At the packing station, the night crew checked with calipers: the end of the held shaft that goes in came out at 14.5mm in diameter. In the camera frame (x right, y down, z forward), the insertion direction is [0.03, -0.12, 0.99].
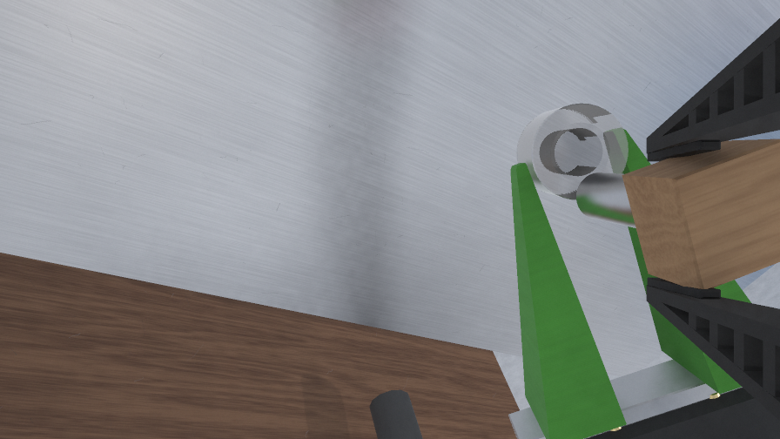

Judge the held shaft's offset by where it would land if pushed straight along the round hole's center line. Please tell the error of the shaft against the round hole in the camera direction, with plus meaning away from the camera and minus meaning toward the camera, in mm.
+6.7 mm

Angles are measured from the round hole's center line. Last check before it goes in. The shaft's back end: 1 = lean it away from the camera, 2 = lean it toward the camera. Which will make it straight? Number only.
2

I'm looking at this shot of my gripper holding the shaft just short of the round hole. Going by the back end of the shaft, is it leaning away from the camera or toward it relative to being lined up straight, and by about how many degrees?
Away from the camera, 10°

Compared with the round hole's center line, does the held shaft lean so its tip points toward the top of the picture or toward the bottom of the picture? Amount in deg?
2 degrees down

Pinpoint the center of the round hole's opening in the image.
[580, 152]

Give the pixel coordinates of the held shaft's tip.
[596, 195]

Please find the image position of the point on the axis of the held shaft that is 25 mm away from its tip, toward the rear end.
[643, 202]

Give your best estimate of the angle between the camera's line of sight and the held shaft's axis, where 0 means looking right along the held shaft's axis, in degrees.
29

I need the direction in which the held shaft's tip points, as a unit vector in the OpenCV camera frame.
[-0.14, -0.11, 0.98]

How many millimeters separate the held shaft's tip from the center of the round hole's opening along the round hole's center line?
2.4 mm

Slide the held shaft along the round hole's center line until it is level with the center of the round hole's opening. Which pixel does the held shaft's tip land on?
[594, 195]
